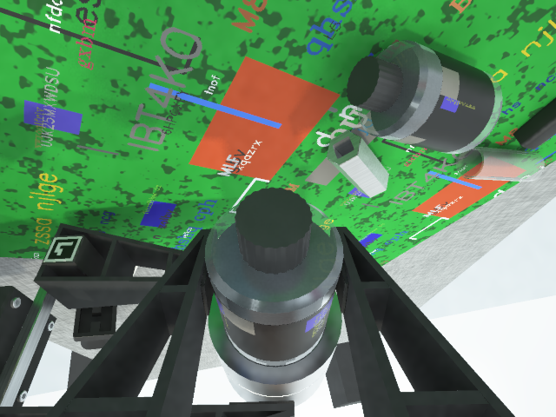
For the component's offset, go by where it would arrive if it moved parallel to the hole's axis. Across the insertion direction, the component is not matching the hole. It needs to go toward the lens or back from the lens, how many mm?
Back from the lens, 2.3 mm.

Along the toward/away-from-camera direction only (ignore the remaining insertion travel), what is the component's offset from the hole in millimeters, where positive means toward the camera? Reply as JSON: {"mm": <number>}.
{"mm": 2.3}
